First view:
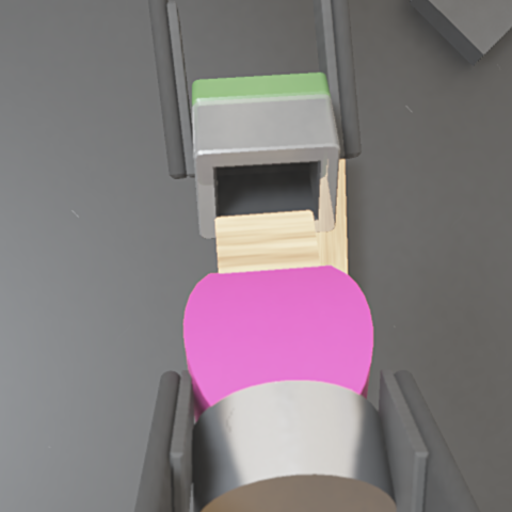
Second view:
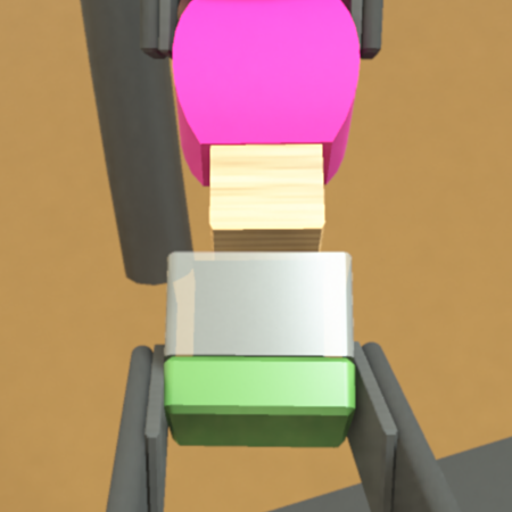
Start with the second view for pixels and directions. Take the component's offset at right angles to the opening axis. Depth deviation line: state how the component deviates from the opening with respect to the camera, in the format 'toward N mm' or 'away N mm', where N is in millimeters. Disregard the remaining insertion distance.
away 4.1 mm
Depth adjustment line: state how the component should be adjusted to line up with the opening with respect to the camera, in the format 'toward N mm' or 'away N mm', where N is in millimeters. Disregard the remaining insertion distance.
toward 4.1 mm
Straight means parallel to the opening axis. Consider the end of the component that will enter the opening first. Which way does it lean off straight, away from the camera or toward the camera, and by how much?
Toward the camera, 3°
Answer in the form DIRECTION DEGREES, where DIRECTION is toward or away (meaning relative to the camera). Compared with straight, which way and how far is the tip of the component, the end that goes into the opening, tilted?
toward 3
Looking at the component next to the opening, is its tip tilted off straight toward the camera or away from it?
Its tip is tilted off toward the camera.
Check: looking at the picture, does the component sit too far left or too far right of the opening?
Too far right
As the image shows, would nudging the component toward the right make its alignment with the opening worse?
Yes
